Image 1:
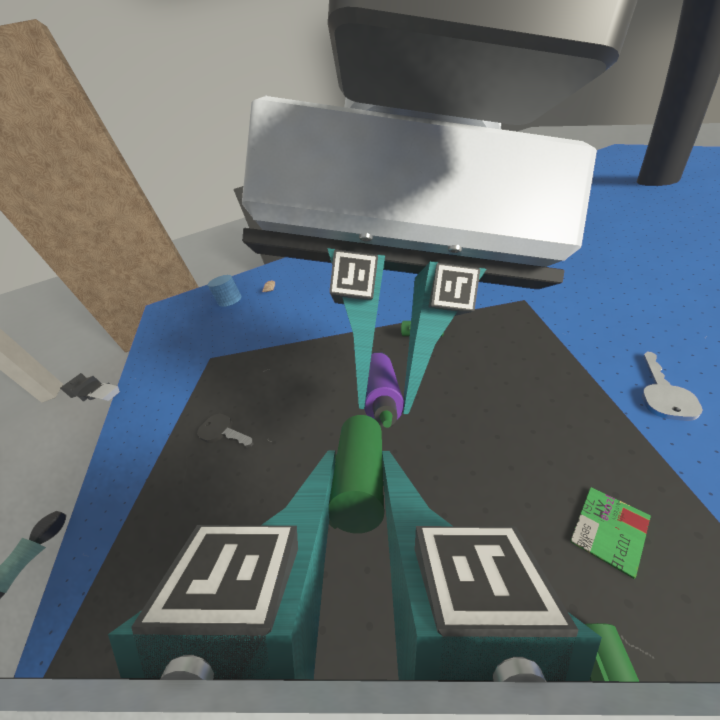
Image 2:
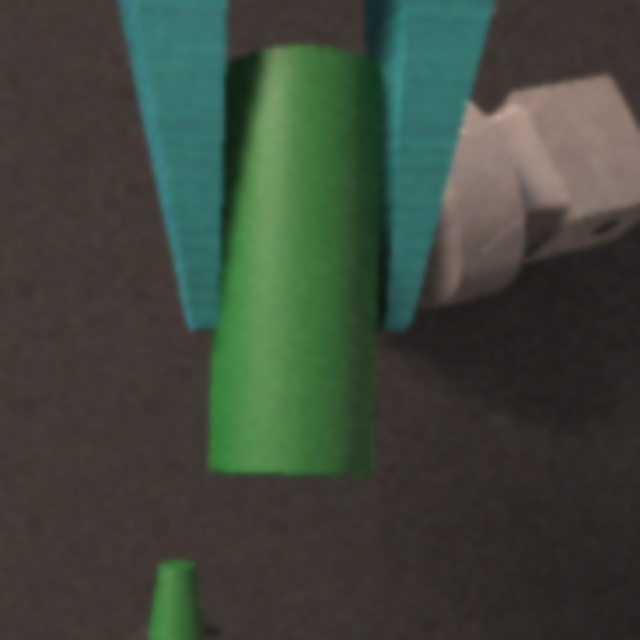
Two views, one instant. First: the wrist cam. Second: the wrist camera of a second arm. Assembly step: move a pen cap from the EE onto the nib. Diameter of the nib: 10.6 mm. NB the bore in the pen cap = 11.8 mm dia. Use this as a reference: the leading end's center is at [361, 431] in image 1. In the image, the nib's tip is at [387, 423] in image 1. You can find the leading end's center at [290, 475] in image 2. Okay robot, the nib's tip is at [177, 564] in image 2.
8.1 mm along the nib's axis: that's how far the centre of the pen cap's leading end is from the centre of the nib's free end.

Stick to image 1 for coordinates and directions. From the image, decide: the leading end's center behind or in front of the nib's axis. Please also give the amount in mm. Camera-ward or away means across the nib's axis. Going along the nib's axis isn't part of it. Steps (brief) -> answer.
Image 1: leading end at [361, 431], nib at [387, 423]
Image 2: leading end at [290, 475], nib at [177, 564]
Let g be the gap along the axis, d the offset away from image 1's camera, and s the offset to the right in image 1
s ≈ -10.0 mm
In image 1 it looks 1.4 mm out along the axis: 0.46 g + 0.88 d + 0.08 s = 1.4
In image 2 it looks 8.0 mm out along the axis: 0.98 g + 0.2 d - 0.04 s = 8.0
Solving: g = 8.1 mm, d = -1.7 mm
Final answer: In front, 1.7 mm
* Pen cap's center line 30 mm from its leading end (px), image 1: [357, 494]
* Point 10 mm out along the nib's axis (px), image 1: [389, 436]
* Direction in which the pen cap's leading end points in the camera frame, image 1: [0.04, -0.37, 0.93]
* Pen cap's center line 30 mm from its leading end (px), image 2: [298, 143]
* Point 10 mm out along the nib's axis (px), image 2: [177, 455]
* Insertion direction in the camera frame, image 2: [0.00, 0.99, 0.10]
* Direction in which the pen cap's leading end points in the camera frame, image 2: [-0.03, 1.00, -0.01]
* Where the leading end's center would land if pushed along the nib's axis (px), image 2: [289, 564]
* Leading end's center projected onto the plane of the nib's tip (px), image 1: [361, 421]
